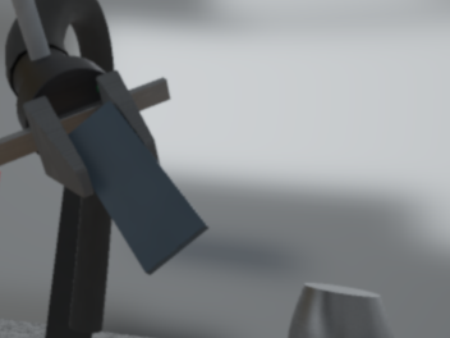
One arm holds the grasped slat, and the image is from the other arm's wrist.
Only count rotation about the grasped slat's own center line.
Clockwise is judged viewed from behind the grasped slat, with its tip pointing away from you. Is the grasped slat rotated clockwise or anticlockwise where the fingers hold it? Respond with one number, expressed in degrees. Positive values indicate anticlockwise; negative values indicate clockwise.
-24
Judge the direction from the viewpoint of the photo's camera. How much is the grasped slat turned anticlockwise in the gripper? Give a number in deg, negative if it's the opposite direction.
24
